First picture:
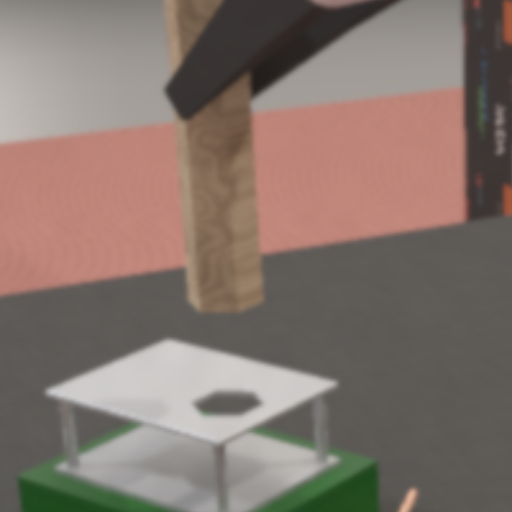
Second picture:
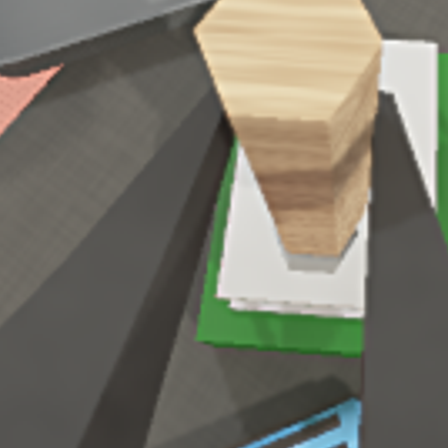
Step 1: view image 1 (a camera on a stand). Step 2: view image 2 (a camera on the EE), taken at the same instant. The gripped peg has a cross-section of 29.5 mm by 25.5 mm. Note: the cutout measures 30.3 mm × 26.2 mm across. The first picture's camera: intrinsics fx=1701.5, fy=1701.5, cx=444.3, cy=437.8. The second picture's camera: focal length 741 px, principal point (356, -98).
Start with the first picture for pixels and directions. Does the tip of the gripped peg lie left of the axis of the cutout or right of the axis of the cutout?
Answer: Right

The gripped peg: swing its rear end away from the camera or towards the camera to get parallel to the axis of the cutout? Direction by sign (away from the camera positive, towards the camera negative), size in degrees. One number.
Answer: 0
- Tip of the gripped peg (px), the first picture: (226, 301)
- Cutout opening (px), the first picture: (227, 403)
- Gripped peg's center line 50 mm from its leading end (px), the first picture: (217, 175)
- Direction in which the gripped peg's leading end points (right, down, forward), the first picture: [0.02, 0.92, 0.40]
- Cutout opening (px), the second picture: (315, 230)
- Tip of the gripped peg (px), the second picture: (316, 207)
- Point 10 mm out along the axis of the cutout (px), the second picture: (314, 224)
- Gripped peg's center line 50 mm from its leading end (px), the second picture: (309, 163)
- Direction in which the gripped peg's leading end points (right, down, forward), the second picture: [-0.01, 0.55, 0.83]
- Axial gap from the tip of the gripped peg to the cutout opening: 42.4 mm
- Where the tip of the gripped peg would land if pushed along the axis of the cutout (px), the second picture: (320, 233)
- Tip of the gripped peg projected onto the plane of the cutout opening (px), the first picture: (233, 402)
